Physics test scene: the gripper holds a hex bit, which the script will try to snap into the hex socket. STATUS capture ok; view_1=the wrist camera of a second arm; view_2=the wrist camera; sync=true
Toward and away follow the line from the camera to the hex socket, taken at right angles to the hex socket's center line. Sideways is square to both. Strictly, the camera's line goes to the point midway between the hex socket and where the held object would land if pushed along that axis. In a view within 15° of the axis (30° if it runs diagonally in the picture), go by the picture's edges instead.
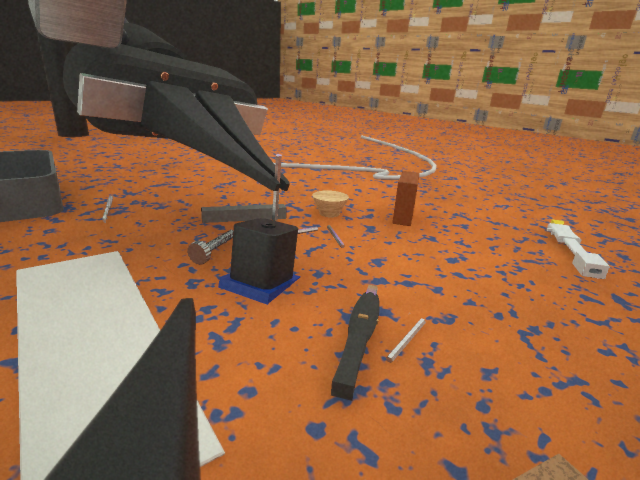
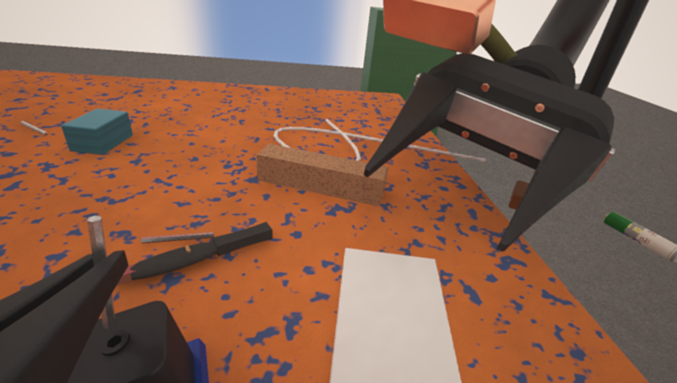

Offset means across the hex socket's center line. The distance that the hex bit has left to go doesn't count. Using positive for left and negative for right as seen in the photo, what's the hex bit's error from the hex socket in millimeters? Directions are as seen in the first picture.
-3 mm
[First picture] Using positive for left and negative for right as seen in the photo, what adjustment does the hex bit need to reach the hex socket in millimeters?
+3 mm
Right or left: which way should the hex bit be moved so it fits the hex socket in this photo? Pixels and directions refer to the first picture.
left
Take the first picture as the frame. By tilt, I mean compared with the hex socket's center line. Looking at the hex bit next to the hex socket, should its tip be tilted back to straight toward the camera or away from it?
Its tip should be tilted back toward the camera.
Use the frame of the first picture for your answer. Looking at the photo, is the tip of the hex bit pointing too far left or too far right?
It's pointing too far right.
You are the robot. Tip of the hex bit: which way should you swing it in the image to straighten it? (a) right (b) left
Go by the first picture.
b
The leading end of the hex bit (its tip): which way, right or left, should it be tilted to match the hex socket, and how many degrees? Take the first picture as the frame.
Left, 2°
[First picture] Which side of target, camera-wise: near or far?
Near.
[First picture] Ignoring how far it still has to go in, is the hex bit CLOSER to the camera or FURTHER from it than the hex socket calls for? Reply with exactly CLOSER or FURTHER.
CLOSER
